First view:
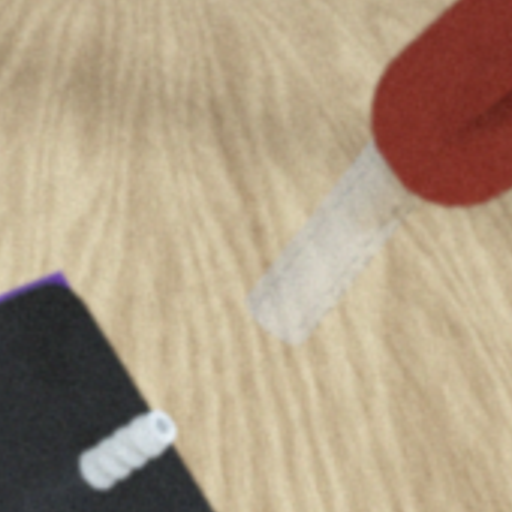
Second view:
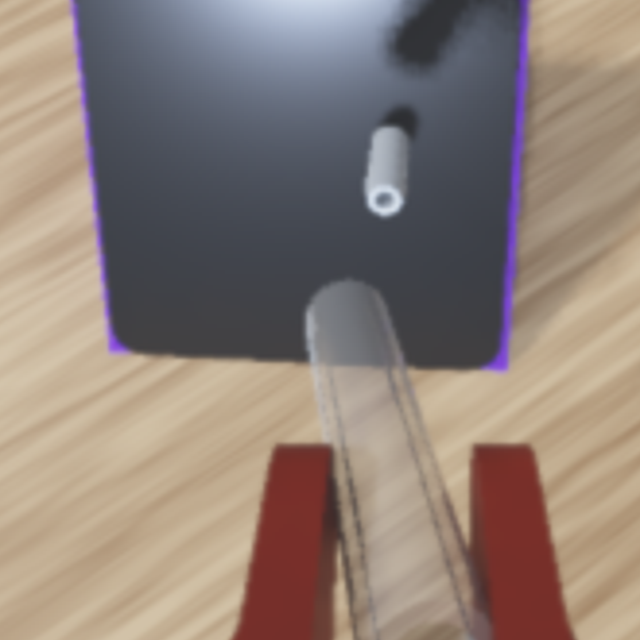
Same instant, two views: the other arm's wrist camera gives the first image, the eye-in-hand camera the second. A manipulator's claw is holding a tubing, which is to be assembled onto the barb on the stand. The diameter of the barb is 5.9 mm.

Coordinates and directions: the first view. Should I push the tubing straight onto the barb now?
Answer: Not yet. Swing the tubing's back end 16 degrees toward the bottom of the picture and 14 degrees nearer to the camera, pivoting on its leading end. Move the tubing 3 mm toward the bottom of the picture and 2 mm further from the camera. Then slide it straight on.
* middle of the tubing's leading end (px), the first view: x=272, y=322
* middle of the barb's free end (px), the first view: x=162, y=426
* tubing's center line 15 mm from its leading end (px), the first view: x=343, y=235
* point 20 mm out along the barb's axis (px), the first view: x=261, y=360
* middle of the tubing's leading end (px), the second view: x=346, y=318
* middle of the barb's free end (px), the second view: x=384, y=200
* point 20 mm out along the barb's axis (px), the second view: x=374, y=300
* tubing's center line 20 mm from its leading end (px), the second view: x=370, y=416
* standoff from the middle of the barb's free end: 27 mm
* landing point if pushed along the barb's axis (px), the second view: x=365, y=180
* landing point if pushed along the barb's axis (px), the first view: x=140, y=412
